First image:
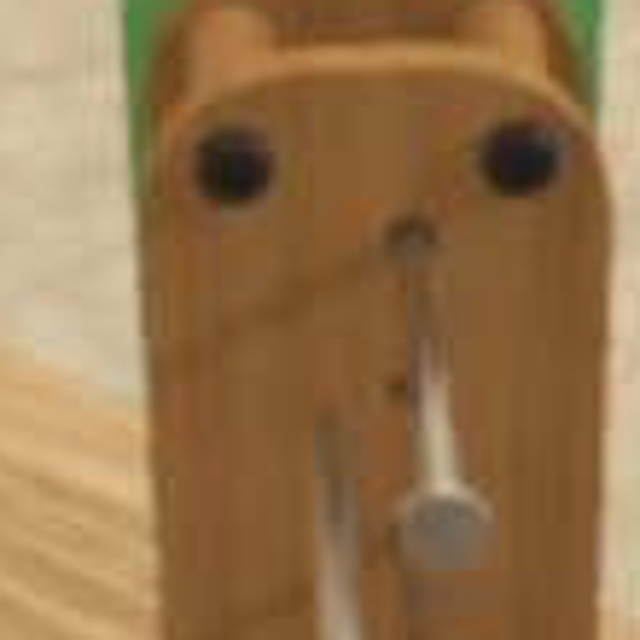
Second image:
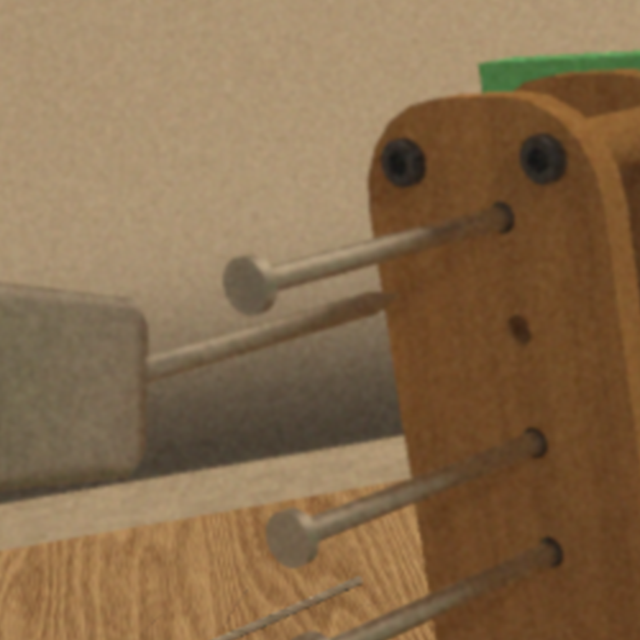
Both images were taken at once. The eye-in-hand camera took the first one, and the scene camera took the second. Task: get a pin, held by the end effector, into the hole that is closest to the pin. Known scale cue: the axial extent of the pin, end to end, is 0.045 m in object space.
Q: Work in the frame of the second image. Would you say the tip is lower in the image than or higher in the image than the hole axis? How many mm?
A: 6.0 mm higher
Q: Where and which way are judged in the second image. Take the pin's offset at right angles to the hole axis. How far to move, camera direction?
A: 3.8 mm toward the camera.
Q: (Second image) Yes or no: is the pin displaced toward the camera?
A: No
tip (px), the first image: (327, 398)
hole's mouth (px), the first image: (412, 391)
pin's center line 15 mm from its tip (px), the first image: (336, 555)
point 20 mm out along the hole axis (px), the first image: (432, 590)
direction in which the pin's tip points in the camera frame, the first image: [-0.05, -0.57, 0.82]
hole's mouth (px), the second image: (518, 331)
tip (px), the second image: (397, 295)
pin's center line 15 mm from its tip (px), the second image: (266, 334)
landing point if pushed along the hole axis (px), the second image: (465, 275)
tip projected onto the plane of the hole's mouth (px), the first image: (322, 320)
